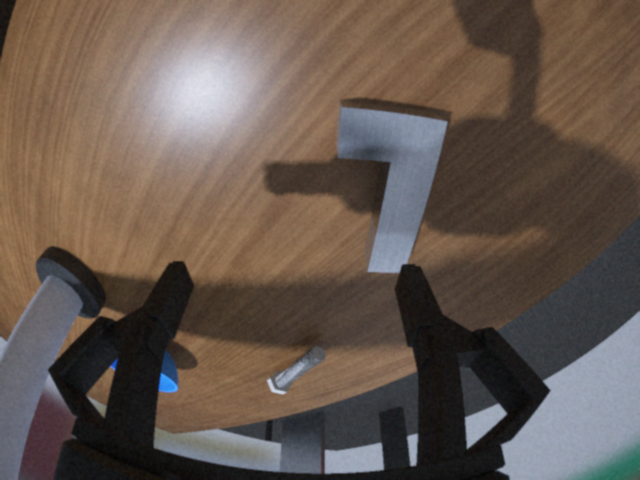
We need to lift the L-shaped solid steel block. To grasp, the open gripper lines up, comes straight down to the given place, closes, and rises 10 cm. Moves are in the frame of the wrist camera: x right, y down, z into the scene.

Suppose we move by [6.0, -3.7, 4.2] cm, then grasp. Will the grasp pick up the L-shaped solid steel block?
Yes.
